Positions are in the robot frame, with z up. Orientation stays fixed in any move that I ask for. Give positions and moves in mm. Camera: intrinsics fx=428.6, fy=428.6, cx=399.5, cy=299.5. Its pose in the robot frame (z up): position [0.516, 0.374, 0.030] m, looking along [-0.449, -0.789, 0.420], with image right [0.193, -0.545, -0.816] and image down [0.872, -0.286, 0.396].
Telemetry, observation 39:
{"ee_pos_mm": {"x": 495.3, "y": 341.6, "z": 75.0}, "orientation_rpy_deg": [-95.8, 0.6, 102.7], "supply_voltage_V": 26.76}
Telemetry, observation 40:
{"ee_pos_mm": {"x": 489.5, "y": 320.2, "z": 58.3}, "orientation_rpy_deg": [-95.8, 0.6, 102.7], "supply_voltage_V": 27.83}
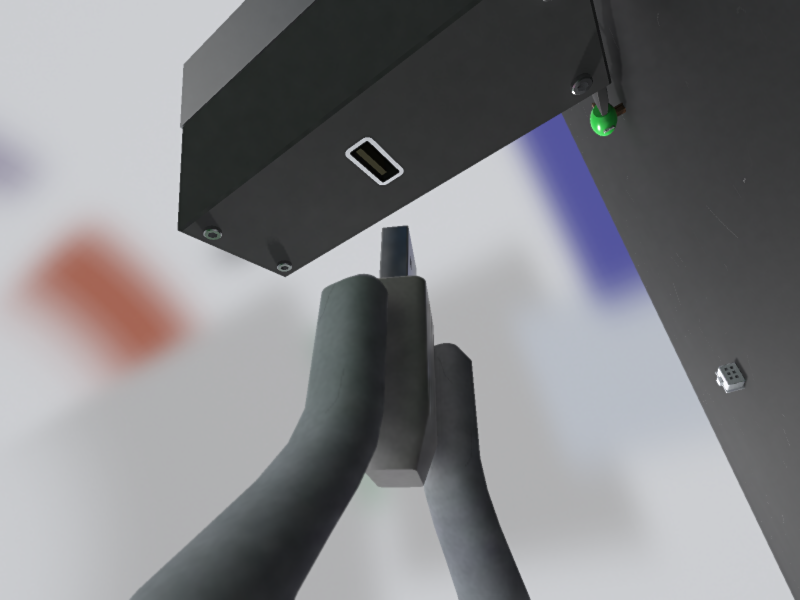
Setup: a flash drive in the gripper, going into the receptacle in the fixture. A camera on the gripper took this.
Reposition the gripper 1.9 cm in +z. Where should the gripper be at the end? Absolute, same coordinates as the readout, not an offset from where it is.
{"x": 489.5, "y": 320.2, "z": 77.3}

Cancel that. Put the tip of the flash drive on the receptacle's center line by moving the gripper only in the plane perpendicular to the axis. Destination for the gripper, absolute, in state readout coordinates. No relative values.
{"x": 489.5, "y": 315.4, "z": 61.7}

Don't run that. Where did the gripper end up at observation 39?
{"x": 495.3, "y": 341.6, "z": 75.0}

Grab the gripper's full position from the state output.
{"x": 489.5, "y": 320.2, "z": 58.3}
